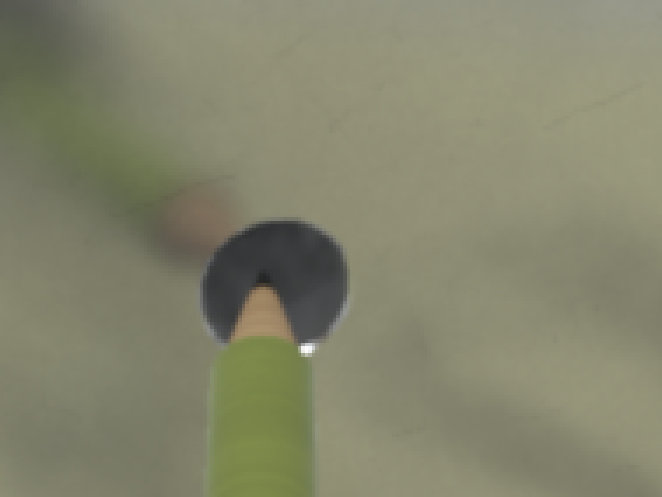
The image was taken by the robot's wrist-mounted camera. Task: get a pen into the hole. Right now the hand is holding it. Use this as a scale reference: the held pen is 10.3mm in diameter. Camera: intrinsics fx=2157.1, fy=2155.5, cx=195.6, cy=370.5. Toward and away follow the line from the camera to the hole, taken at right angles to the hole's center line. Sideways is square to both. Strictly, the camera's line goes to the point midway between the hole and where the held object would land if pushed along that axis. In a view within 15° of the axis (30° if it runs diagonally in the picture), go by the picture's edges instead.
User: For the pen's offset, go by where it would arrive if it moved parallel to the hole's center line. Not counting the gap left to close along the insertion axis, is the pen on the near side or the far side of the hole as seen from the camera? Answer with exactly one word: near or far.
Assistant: near
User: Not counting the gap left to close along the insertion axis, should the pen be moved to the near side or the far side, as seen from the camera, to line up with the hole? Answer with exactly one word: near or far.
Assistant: far
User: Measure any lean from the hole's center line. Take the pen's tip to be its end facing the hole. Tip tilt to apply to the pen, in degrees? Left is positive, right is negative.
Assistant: +14°
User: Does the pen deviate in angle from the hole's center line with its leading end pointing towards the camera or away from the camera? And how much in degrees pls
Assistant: towards, 2°
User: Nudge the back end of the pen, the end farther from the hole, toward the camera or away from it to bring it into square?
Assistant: Toward the camera
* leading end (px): (263, 275)
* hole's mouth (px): (276, 291)
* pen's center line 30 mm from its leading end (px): (261, 449)
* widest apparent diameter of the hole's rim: 152 px
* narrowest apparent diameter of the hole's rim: 132 px
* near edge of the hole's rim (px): (246, 230)
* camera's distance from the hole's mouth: 22.9 cm
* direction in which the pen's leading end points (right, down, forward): [0.03, -0.58, 0.81]
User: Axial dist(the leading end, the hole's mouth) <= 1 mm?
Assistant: yes
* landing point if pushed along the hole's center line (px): (262, 274)
